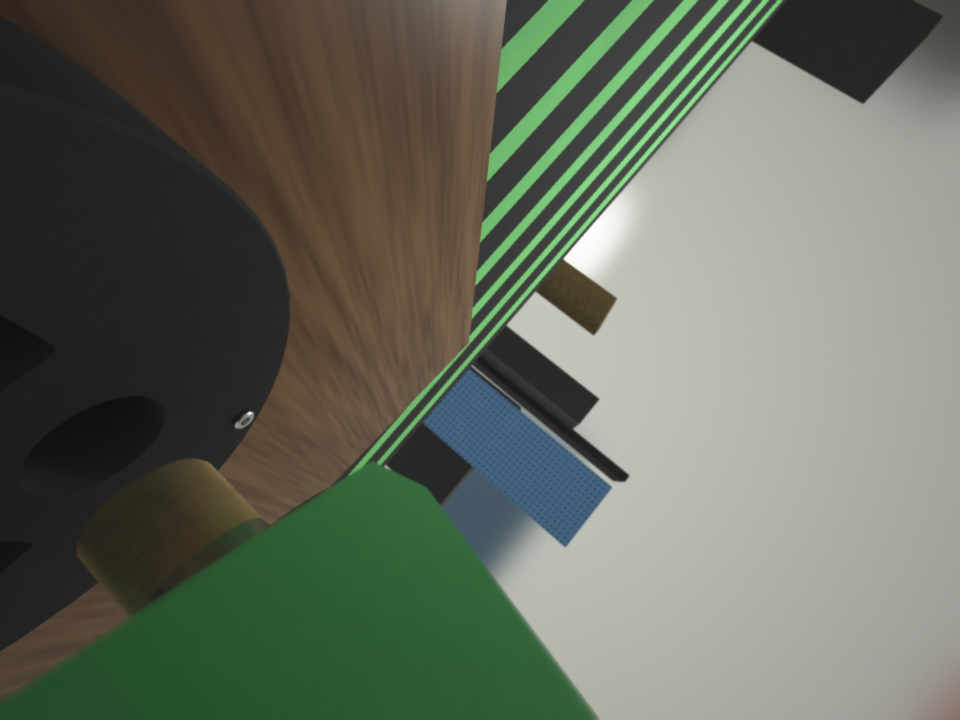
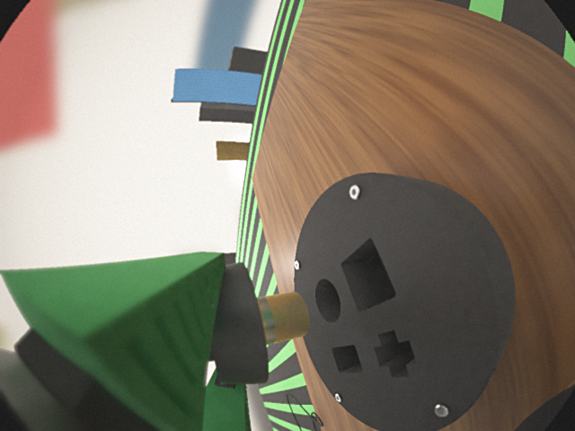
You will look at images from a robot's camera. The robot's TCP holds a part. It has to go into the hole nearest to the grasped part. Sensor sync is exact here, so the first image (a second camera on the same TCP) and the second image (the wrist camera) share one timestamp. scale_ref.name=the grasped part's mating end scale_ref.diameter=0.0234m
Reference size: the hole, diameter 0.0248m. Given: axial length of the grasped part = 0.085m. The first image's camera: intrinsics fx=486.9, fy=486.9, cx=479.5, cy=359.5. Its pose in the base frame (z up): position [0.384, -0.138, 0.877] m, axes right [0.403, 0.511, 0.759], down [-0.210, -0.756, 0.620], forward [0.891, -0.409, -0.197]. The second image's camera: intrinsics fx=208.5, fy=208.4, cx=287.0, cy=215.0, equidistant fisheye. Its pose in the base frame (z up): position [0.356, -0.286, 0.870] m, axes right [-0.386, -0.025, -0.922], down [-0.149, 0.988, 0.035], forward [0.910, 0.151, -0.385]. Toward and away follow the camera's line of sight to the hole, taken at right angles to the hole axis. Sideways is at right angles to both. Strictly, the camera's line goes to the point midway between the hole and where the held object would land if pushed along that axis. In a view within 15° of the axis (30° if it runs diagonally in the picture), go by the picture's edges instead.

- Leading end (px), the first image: (148,505)
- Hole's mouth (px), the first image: (99,445)
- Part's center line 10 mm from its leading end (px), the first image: (183,544)
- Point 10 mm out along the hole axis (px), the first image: (132,480)
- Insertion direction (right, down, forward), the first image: [-0.76, -0.62, 0.20]
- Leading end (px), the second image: (298,313)
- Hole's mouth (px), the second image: (326,301)
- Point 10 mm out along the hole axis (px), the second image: (310,305)
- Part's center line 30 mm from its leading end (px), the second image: (238,324)
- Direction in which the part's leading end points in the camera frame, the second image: [0.92, -0.02, 0.39]
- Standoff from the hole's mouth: 17.4 mm
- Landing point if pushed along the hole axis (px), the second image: (328,305)
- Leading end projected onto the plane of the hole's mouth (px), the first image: (90,442)
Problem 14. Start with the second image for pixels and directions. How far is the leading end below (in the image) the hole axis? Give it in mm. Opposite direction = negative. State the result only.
+2.8
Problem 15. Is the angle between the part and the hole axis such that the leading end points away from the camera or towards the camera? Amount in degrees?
Away, 1 deg
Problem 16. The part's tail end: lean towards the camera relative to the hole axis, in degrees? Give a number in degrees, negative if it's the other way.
+1
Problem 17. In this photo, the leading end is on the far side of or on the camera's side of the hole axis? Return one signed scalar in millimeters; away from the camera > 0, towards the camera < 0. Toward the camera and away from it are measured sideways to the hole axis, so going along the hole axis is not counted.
-0.4
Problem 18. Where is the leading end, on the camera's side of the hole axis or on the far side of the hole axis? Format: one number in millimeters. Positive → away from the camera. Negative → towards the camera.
-0.4
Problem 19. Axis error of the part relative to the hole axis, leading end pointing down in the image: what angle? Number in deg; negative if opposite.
0
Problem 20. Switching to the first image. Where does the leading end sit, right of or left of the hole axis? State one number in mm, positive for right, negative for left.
-0.8
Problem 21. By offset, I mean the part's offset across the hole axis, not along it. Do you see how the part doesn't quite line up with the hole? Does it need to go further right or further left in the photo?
It needs to go further right.
